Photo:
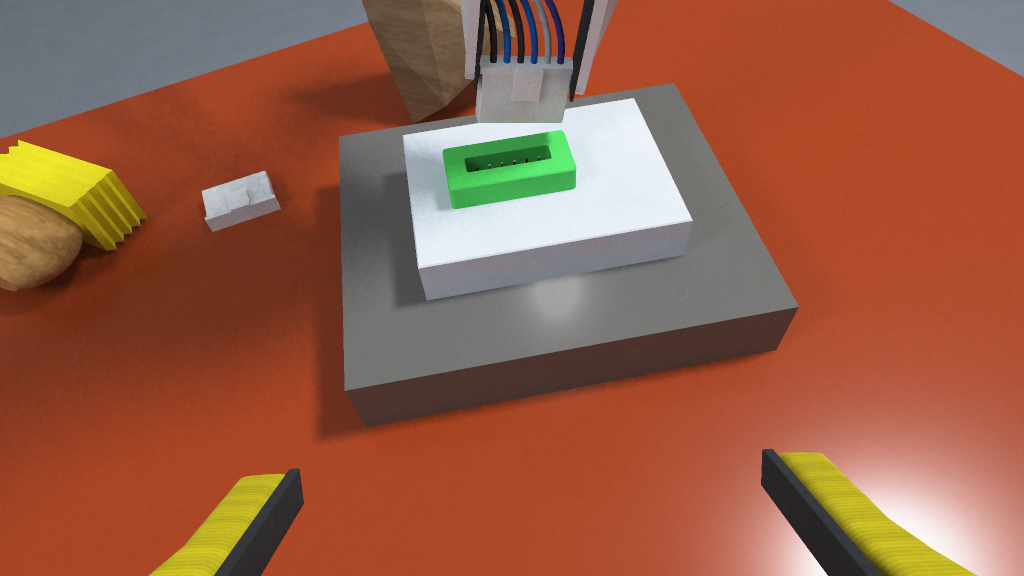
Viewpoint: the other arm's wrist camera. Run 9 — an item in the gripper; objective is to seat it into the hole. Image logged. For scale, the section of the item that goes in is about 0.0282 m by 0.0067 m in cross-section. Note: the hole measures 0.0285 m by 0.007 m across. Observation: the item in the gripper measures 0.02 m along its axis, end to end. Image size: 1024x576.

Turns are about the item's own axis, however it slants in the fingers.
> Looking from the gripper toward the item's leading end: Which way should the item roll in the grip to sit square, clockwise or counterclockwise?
clockwise
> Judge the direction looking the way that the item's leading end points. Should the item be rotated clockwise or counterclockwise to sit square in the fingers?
clockwise
